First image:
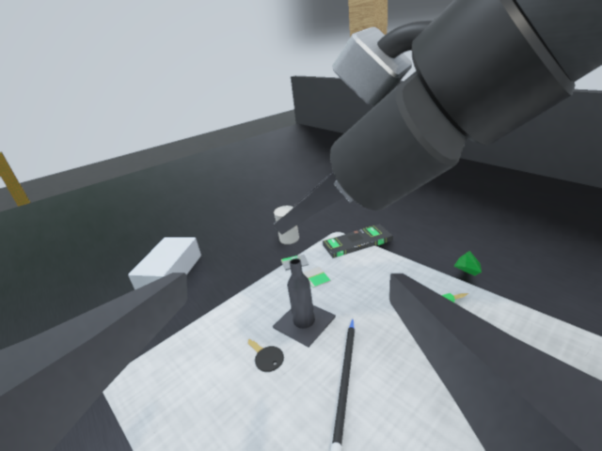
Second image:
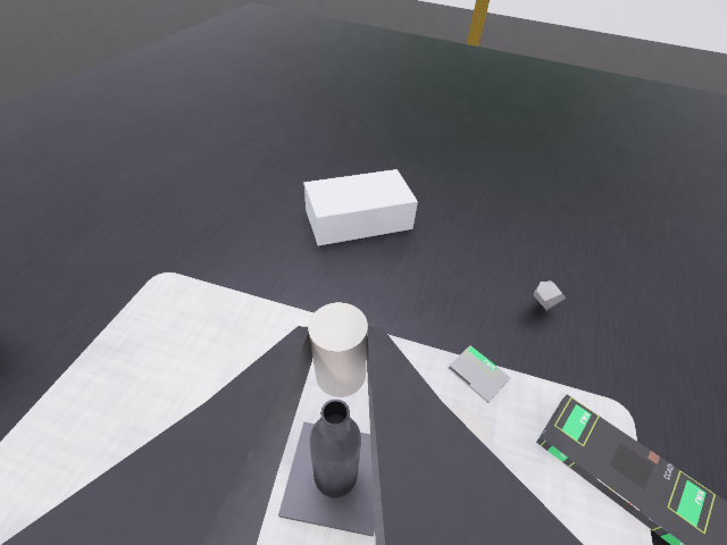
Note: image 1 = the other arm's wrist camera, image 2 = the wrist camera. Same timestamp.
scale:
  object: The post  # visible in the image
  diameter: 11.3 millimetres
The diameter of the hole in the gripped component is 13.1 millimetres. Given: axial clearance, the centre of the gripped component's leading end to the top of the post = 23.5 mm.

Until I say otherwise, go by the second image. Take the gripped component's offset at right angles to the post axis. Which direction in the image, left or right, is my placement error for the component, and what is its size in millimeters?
Right, 2.0 mm
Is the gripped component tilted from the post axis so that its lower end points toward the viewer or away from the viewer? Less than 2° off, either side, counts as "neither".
neither
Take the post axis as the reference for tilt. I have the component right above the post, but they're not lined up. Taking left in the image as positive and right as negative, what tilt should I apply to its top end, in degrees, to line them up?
-2°
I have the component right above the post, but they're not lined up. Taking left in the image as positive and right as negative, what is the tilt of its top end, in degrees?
2°
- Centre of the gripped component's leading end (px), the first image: (289, 238)
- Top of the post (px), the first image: (295, 261)
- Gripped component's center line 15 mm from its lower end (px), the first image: (286, 224)
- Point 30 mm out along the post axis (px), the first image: (290, 234)
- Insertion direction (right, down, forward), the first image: [0.10, 0.86, 0.50]
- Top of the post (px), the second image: (335, 412)
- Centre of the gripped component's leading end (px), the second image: (340, 374)
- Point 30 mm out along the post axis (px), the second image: (334, 374)
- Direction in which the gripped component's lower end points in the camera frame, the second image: [-0.01, 0.68, 0.73]
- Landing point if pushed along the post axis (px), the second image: (340, 403)
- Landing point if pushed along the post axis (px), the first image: (292, 259)
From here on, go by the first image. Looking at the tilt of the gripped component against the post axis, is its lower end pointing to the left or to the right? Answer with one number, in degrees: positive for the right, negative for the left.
1
